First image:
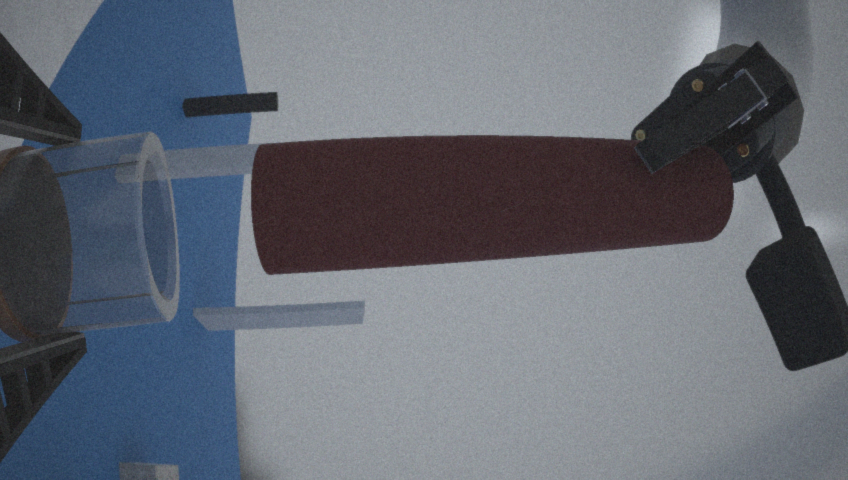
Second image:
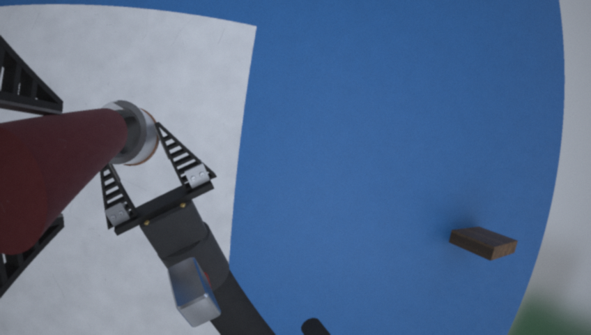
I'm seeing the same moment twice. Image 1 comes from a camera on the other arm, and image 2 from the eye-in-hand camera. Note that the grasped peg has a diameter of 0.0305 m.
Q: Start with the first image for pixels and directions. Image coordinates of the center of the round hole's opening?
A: [161, 226]

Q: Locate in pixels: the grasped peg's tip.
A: [266, 209]

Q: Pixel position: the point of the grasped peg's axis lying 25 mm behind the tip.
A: [372, 202]

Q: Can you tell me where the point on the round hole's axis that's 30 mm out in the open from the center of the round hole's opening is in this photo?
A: [281, 212]

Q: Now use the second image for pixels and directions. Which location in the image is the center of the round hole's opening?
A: [117, 131]

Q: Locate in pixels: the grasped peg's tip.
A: [104, 133]

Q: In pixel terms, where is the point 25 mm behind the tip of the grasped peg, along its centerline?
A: [94, 138]

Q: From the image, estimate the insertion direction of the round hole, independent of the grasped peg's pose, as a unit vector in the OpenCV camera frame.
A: [-0.26, -0.02, 0.97]

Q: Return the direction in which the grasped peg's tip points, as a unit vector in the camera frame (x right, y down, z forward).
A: [-0.39, -0.21, 0.90]

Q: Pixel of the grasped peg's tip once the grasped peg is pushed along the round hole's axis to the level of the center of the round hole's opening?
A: [117, 136]

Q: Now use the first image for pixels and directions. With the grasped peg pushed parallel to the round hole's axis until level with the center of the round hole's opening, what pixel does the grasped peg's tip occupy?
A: [157, 221]

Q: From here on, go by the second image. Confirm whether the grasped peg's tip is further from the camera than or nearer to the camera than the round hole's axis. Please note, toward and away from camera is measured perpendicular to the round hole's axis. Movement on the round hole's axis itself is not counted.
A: Nearer

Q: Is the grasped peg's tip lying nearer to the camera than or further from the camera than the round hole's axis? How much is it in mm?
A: 1.3 mm nearer

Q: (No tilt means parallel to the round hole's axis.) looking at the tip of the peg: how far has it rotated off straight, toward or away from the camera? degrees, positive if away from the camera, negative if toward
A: +11°

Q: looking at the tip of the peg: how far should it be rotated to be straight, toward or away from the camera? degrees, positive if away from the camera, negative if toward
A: -11°
